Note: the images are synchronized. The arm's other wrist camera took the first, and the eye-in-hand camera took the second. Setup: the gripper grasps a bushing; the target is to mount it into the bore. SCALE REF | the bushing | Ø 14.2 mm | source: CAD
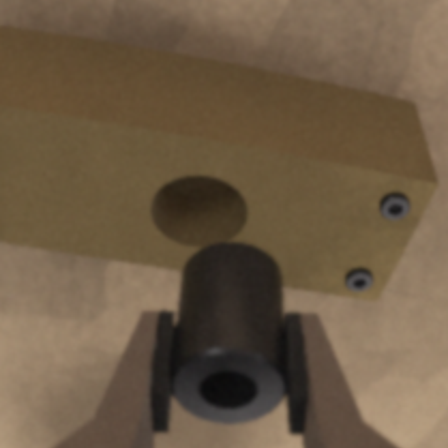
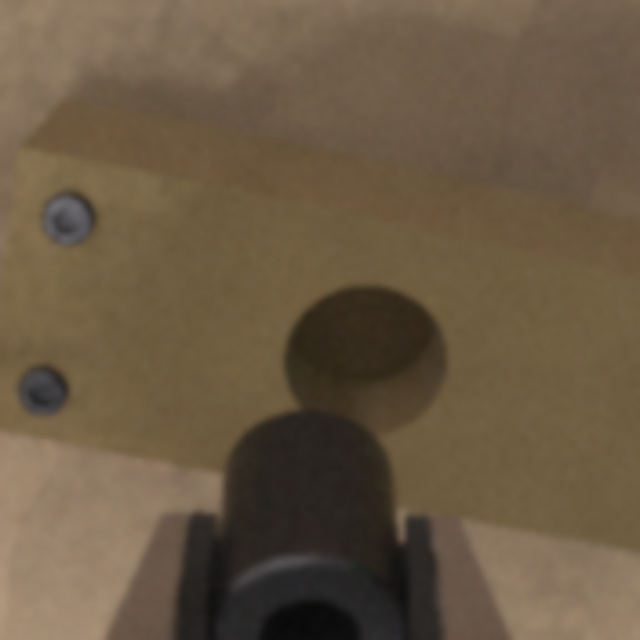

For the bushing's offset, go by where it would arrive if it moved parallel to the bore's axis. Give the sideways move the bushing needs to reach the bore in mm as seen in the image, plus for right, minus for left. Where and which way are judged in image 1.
-5.2 mm
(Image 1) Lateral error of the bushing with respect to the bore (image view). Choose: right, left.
Right
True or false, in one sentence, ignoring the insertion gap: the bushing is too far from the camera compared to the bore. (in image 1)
False, it is not too far from the camera.
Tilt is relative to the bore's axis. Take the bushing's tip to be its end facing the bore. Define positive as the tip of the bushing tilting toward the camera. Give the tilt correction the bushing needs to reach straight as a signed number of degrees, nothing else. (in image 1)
6
